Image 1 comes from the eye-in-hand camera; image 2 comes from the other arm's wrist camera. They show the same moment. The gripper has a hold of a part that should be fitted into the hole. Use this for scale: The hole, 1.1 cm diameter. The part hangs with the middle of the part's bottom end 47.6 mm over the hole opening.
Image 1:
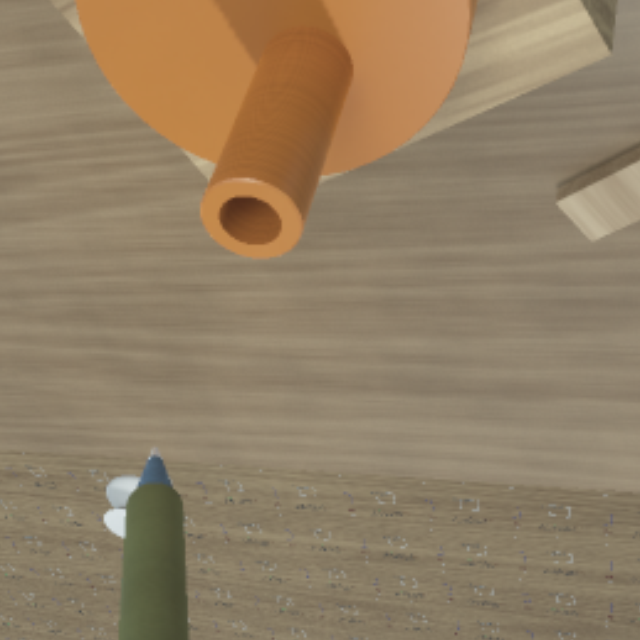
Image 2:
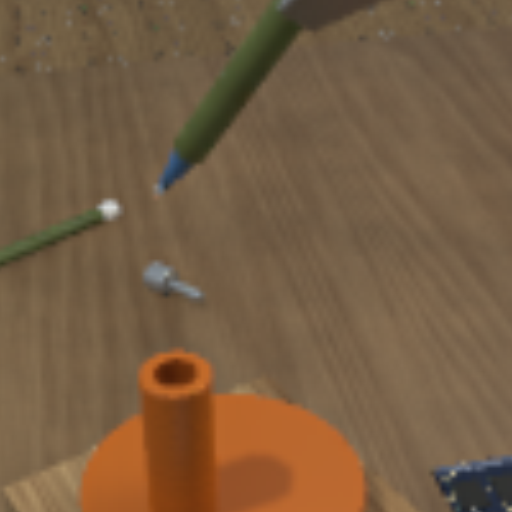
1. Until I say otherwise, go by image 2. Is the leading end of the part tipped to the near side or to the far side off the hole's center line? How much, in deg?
Far side, 24°
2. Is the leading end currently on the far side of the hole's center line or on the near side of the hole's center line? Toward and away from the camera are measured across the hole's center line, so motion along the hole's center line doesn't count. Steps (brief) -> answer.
Image 2: leading end at [155, 197], hole at [175, 373]
Image 1: leading end at [155, 448], hole at [250, 221]
Let g be the gap along the axis, d the offset away from image 2's camera, and s the offset to the right in image 2
s ≈ -2.0 mm
In image 2 it looks 39.1 mm out along the axis: 0.79 g + 0.62 d = 39.1
In image 1 it looks -1.4 mm across the axis (right is positive): -0.91 d - 0.41 s = -1.4
Solving: g = 47.6 mm, d = 2.4 mm
=> Far side
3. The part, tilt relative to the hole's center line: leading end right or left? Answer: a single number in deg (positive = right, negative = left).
-26
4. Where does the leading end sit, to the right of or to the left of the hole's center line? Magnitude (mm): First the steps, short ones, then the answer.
Leading end at [155, 197], hole at [175, 373]
Gap along the axis ≈ 47.6 mm
Pushed straight in, it lands at [166, 367]
Its miss has a component of 8.3 px left
Scale that way ≈ 4.13 px/mm
Offset = 8.3 / 4.13 = 2.0 mm
=> Left, 2.0 mm
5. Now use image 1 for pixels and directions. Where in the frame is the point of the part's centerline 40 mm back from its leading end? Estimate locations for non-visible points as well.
[153, 601]
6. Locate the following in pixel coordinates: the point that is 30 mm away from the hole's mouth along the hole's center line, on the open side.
[201, 352]
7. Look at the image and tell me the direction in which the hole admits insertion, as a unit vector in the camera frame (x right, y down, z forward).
[0.30, -0.78, 0.55]
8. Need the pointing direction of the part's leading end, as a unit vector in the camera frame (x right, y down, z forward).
[0.00, -0.40, 0.91]
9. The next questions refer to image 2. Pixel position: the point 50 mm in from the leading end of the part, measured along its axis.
[259, 52]
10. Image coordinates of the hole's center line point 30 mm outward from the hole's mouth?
[169, 269]
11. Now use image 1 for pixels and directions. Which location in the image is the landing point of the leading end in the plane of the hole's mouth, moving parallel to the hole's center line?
[238, 229]
